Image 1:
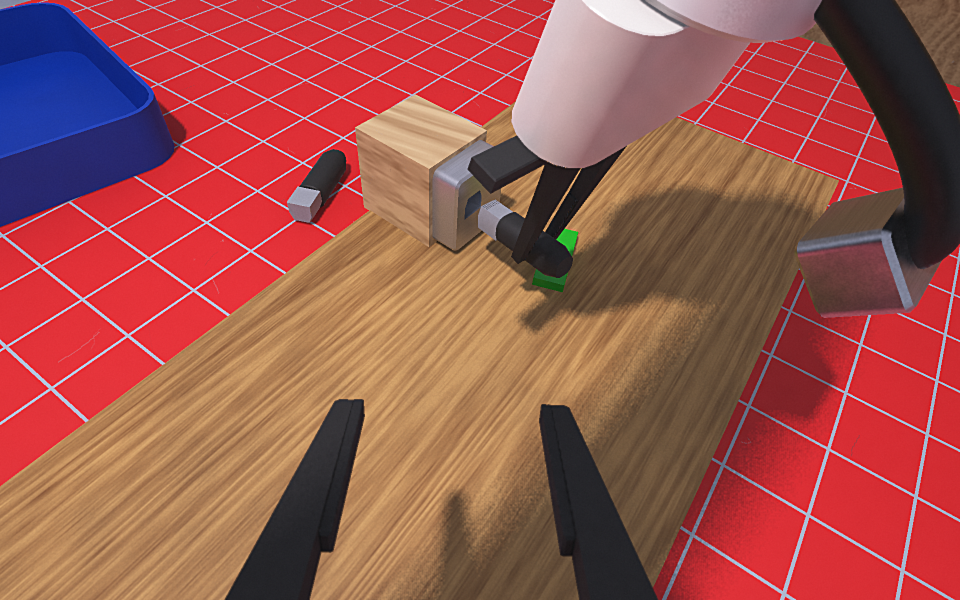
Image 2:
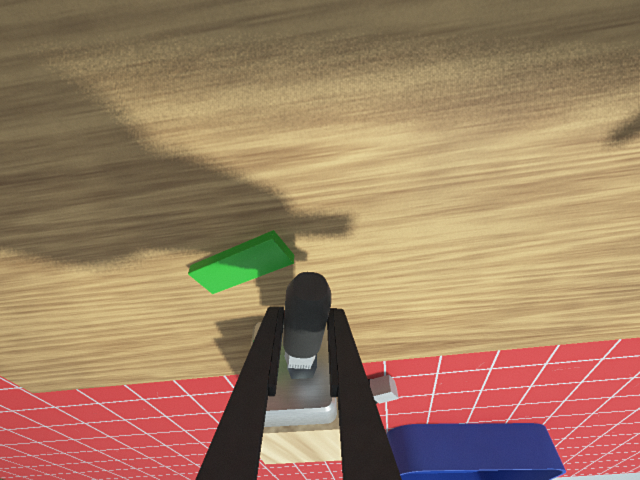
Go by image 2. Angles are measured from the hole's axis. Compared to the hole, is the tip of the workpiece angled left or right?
Left.

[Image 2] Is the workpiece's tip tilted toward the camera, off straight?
No.

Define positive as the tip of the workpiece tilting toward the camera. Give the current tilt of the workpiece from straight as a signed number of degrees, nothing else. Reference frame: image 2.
-8

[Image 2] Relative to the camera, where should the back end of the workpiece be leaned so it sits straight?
Away from the camera
